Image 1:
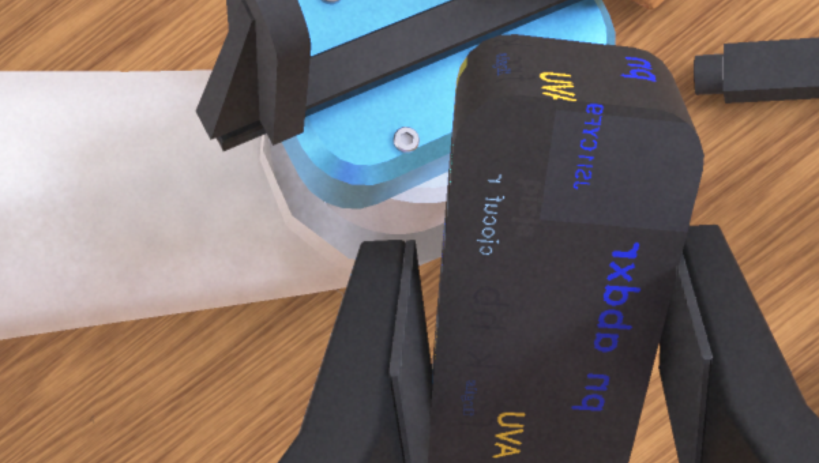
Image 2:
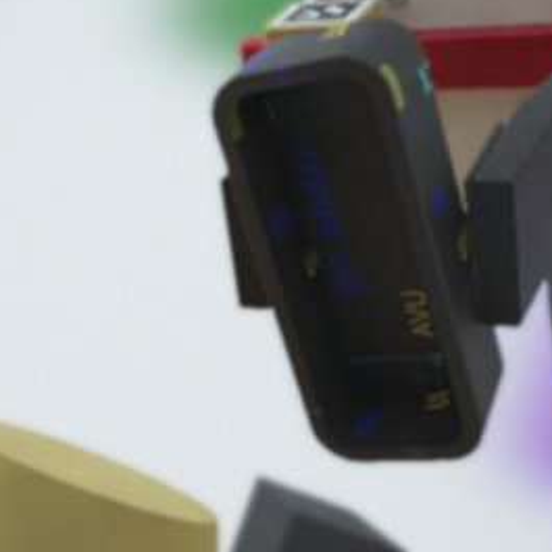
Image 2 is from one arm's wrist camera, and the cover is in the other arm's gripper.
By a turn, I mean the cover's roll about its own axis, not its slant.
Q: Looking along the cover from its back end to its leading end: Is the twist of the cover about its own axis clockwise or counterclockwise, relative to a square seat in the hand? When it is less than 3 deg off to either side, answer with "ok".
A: clockwise
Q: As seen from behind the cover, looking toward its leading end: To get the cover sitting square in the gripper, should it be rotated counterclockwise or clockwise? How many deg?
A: 9 deg counterclockwise
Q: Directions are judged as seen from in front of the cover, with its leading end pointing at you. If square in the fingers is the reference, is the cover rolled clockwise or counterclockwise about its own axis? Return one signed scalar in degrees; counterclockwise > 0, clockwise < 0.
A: 9
